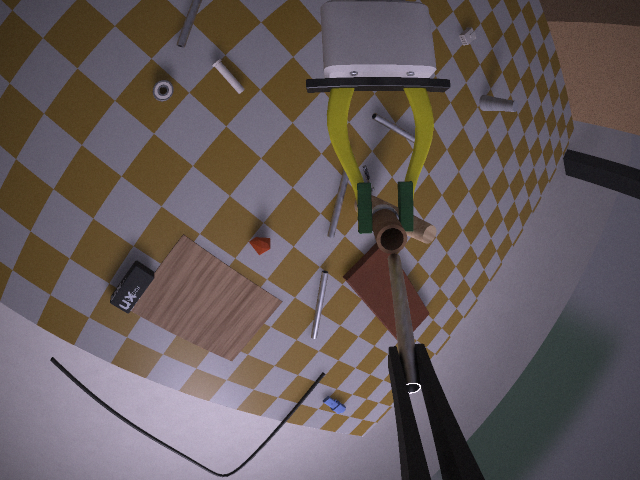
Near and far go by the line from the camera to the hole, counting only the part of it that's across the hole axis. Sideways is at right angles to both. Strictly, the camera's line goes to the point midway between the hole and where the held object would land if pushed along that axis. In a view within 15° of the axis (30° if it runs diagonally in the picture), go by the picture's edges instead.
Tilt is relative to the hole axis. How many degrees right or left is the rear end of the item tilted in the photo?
8° left.
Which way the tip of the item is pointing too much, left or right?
It points too much to the right.
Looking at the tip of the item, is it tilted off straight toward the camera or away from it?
Toward
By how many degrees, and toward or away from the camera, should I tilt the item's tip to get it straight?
8 degrees, away from the camera.
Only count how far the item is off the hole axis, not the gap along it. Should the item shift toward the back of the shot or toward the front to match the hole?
Toward the front
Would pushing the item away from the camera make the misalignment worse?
Yes
